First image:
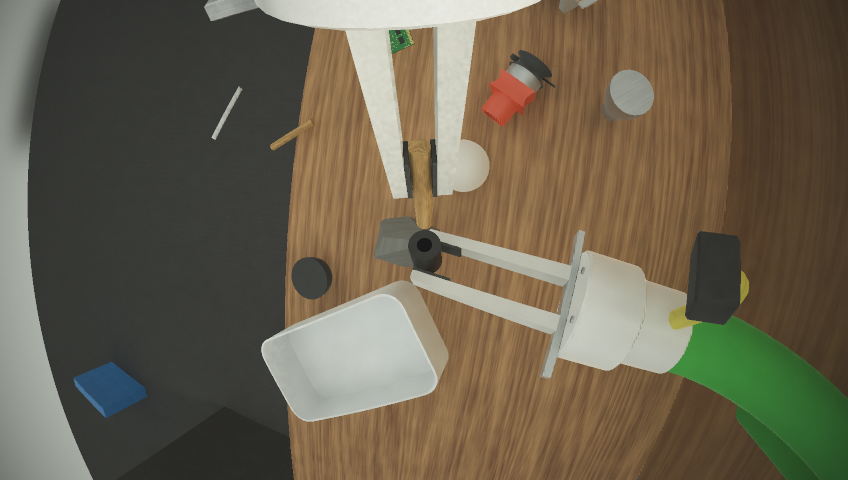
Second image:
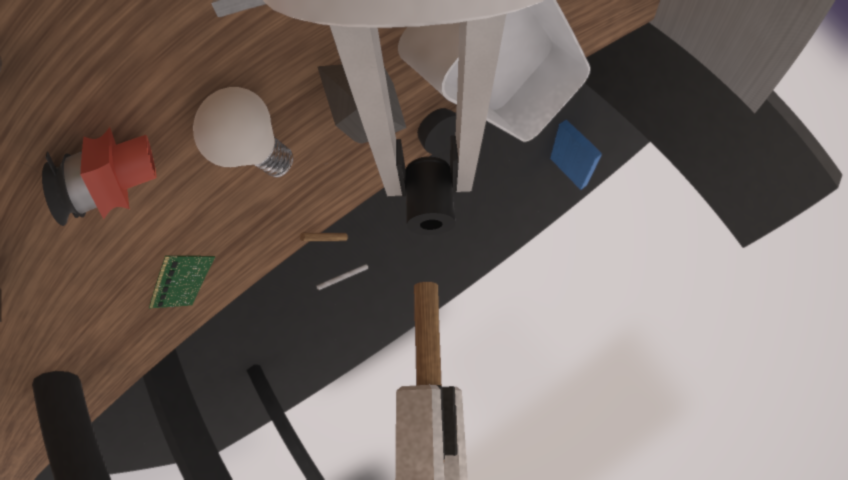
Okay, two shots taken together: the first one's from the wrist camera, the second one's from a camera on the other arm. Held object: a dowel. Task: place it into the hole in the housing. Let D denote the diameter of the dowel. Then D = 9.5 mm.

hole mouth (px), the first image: (424, 244)
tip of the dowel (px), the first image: (424, 221)
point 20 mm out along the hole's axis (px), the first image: (422, 232)
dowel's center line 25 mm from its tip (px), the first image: (423, 200)
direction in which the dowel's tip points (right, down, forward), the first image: [0.03, 0.41, 0.91]
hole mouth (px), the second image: (431, 224)
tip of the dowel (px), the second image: (425, 285)
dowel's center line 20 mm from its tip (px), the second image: (427, 334)
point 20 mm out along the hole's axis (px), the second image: (433, 268)
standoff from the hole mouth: 28 mm
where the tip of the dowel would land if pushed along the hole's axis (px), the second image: (422, 224)
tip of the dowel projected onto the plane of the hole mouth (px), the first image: (427, 240)

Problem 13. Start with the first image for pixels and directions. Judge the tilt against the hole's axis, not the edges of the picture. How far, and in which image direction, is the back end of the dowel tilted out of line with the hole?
2° to the right

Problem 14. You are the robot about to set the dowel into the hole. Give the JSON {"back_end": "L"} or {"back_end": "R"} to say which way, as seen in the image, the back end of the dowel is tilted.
{"back_end": "R"}

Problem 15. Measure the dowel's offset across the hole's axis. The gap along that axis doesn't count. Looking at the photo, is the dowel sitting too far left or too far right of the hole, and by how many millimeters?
Too far right, 3 mm

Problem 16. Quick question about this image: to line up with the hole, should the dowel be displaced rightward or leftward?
It should be displaced leftward.

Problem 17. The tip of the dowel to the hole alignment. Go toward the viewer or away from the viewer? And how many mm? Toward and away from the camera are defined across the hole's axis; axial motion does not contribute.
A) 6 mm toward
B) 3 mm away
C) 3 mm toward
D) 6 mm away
C

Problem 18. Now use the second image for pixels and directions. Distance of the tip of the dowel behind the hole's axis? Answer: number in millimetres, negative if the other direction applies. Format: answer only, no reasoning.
-1
